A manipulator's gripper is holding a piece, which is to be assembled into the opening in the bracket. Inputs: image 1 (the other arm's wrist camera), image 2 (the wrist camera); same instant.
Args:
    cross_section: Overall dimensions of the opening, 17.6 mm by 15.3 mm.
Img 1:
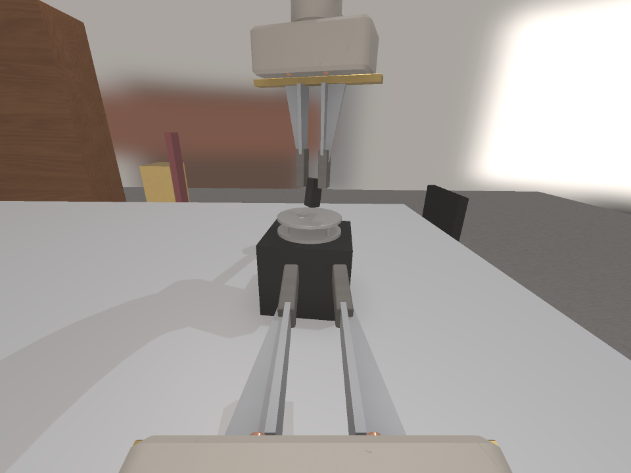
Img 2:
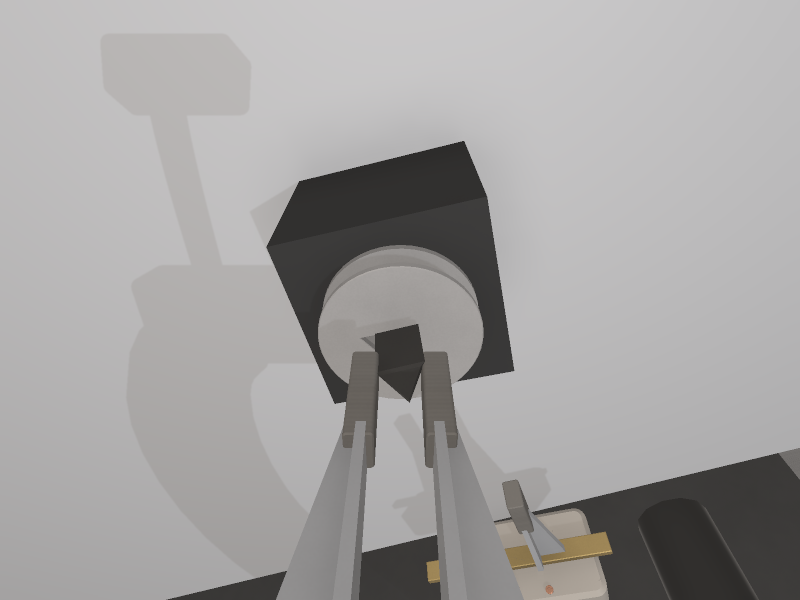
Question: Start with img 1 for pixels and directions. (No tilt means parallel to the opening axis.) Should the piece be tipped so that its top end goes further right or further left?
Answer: left

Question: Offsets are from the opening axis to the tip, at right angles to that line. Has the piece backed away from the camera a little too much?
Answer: Yes

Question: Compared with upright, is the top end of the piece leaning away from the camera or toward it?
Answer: away

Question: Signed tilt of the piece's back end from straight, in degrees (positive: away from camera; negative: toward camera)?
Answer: +8°

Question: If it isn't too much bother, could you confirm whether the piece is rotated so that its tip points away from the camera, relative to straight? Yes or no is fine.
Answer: No

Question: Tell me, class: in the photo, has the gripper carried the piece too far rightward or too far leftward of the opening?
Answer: It has carried it too far rightward.
